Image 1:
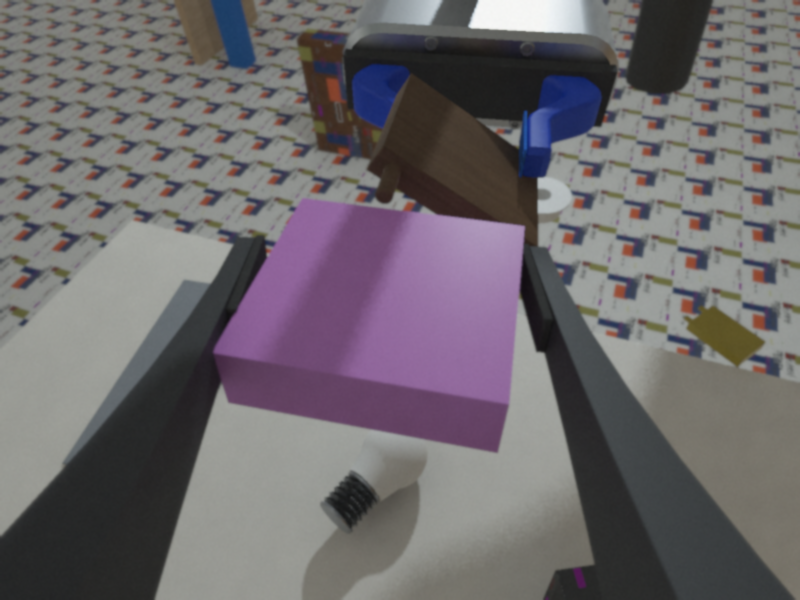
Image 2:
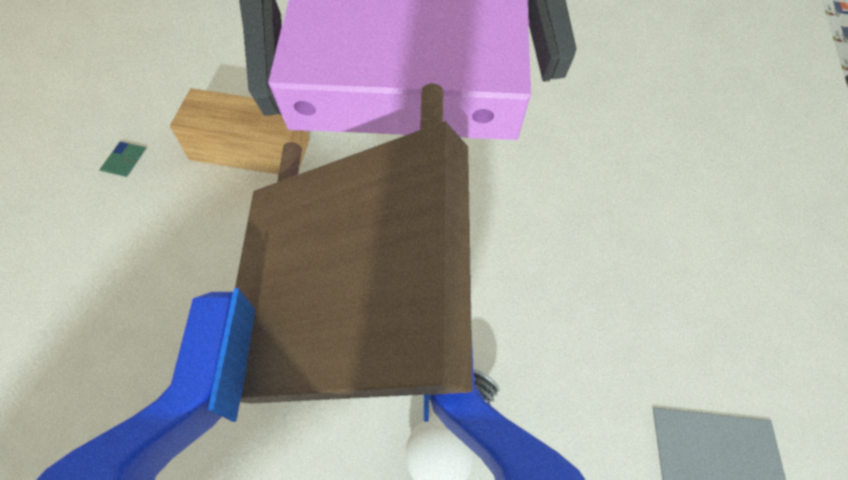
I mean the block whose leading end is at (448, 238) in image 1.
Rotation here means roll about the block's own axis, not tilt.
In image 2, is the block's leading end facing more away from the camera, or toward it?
Away

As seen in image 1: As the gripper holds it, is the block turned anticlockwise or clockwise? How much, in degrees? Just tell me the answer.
32° clockwise

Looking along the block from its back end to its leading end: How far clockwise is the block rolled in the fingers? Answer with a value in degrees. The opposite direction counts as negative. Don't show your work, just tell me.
-32

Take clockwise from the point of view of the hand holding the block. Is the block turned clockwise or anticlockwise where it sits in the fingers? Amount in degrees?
32° anticlockwise

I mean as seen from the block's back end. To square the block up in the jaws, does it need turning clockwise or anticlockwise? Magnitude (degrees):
32° clockwise
